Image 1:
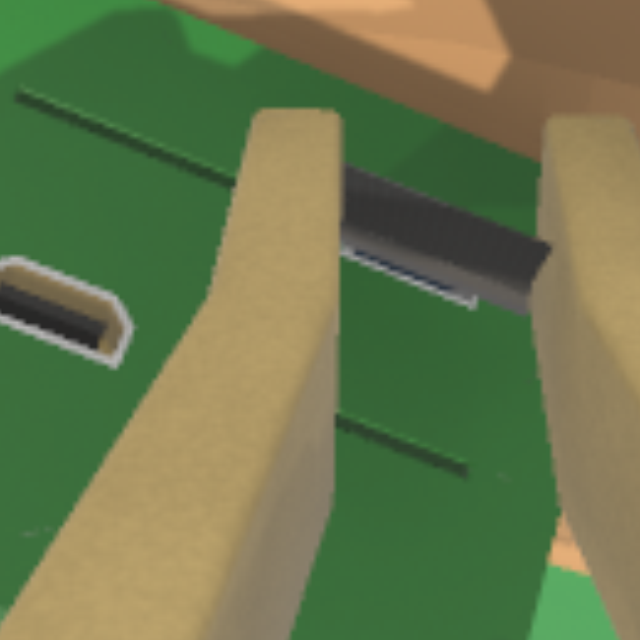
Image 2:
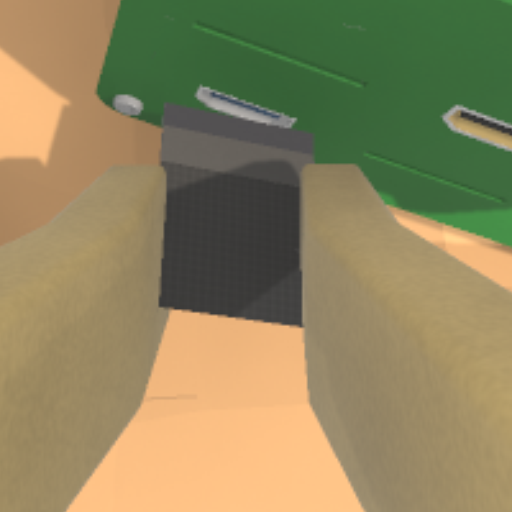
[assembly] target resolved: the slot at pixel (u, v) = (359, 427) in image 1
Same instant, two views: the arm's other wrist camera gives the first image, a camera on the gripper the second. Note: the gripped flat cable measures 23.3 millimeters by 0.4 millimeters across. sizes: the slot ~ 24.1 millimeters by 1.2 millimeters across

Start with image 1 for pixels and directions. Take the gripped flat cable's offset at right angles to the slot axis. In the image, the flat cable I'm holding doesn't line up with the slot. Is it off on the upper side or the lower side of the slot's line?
upper
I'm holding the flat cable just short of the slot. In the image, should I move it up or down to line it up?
down
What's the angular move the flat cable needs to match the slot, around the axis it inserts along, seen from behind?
3 degrees counterclockwise
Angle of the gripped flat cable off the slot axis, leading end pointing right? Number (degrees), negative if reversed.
13
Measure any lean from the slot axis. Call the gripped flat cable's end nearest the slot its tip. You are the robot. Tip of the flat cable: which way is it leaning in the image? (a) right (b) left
a
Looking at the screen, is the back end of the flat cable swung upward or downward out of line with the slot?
downward
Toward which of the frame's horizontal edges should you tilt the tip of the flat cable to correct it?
Toward the bottom edge
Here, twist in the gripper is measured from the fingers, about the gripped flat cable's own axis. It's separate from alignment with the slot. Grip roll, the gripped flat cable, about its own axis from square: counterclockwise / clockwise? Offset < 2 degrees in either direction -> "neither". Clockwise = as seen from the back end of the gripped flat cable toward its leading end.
Clockwise
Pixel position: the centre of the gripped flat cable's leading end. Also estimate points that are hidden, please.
[420, 272]
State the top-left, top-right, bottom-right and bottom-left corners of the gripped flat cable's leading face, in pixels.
[322, 231], [521, 310], [520, 314], [320, 235]
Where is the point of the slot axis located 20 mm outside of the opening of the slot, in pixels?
[416, 374]
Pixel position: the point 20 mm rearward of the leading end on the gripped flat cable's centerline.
[432, 230]
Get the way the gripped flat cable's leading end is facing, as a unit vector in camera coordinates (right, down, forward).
[-0.08, 0.35, 0.93]
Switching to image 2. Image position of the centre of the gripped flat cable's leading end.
[240, 118]
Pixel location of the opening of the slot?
[280, 54]
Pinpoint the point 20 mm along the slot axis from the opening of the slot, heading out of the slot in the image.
[245, 189]
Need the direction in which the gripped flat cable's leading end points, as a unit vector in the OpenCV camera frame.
[0.00, -0.83, 0.55]
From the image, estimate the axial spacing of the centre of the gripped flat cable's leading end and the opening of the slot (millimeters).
3
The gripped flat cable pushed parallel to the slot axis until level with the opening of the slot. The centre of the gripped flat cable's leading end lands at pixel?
[245, 102]
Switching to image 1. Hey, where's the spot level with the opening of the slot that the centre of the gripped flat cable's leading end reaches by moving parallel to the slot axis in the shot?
[413, 281]
